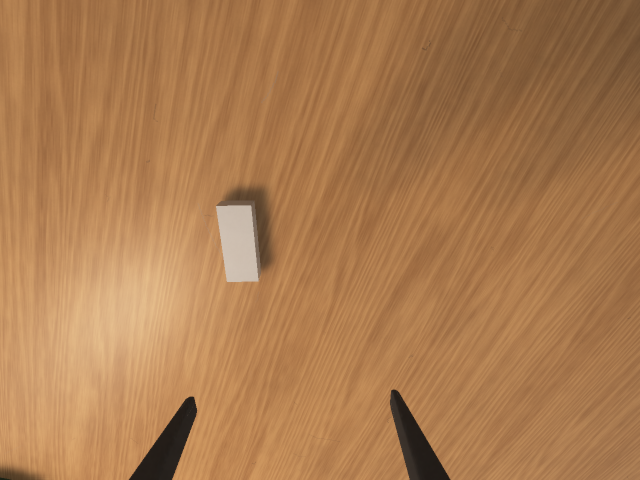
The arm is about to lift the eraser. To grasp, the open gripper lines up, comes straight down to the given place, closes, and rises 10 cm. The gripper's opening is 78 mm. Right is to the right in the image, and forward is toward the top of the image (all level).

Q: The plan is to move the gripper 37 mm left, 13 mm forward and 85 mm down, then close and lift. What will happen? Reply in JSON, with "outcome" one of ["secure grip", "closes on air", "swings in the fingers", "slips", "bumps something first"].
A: {"outcome": "secure grip"}

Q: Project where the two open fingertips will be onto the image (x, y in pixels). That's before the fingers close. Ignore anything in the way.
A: (181, 273) and (303, 270)
